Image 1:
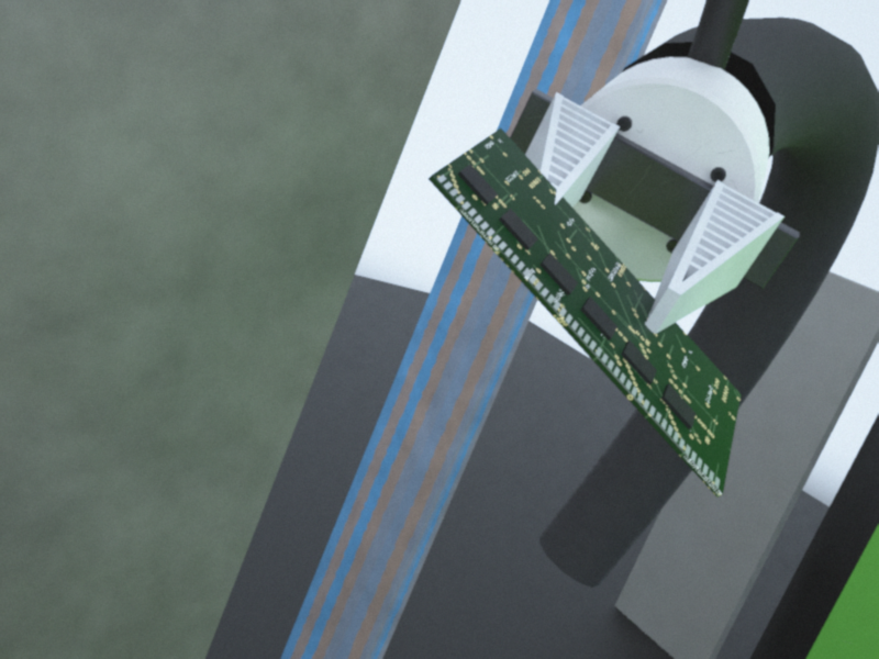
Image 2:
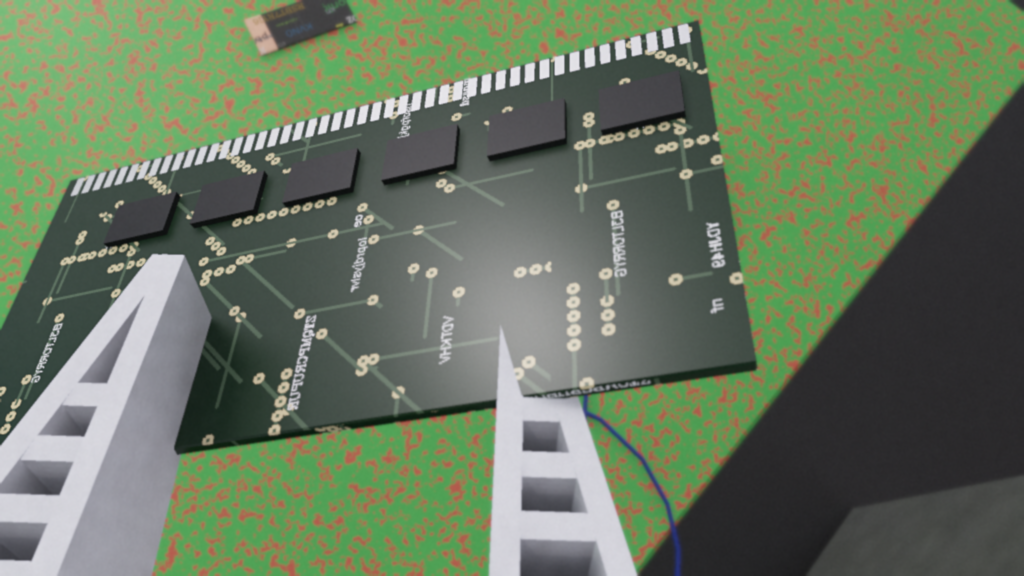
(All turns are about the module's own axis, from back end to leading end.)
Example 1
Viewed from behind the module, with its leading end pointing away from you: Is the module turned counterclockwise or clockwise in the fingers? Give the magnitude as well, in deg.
counterclockwise, 20°
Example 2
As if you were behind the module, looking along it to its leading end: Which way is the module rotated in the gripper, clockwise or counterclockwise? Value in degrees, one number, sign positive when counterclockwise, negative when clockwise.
20
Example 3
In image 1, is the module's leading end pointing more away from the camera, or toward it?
toward
